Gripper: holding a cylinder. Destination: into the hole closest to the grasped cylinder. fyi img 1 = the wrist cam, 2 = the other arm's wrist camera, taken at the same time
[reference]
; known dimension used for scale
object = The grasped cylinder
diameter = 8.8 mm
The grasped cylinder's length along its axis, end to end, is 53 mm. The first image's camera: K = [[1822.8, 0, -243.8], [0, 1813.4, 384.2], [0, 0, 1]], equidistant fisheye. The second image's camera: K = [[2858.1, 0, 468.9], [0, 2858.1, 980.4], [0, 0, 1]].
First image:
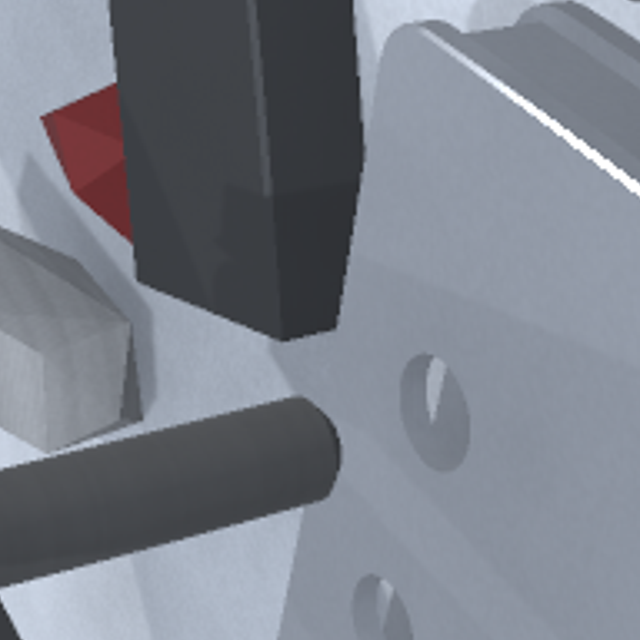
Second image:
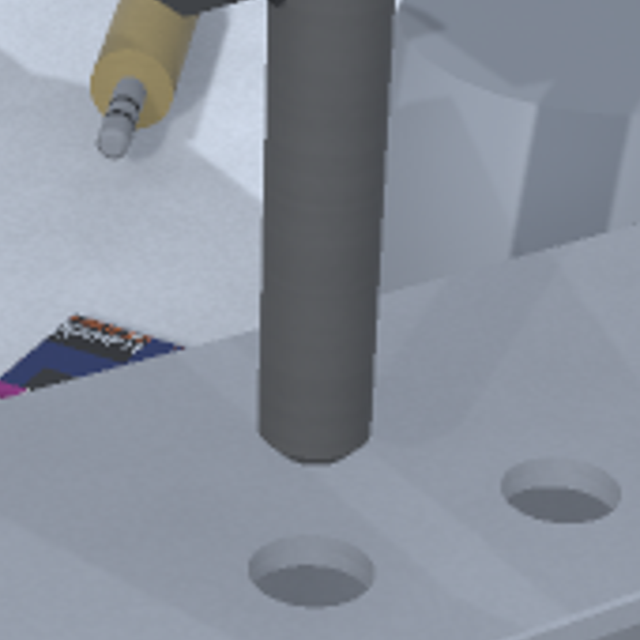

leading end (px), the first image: (323, 444)
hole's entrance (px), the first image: (434, 413)
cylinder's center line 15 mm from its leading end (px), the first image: (161, 487)
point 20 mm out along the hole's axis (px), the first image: (231, 467)
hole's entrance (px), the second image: (311, 570)
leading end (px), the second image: (313, 446)
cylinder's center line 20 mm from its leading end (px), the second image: (323, 208)
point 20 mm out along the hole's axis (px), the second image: (320, 348)
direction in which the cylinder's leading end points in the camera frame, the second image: [-0.07, 0.74, 0.67]
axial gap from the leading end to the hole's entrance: 11.4 mm
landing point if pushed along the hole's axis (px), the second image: (308, 569)
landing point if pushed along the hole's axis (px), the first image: (435, 413)
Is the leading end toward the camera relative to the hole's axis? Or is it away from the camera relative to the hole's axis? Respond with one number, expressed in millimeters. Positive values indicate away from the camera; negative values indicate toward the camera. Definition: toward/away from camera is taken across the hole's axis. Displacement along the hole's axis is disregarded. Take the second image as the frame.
+0.1
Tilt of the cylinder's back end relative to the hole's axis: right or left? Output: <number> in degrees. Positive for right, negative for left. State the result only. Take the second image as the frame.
+0.1
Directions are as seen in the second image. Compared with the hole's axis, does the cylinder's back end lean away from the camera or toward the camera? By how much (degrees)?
0.0°
